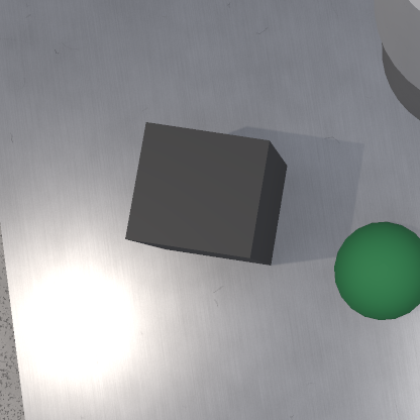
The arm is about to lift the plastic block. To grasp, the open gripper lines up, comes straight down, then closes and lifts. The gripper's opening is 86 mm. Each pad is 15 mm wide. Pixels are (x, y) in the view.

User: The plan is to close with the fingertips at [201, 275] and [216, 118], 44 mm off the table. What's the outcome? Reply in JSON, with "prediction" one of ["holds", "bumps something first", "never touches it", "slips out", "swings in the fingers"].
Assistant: {"prediction": "holds"}
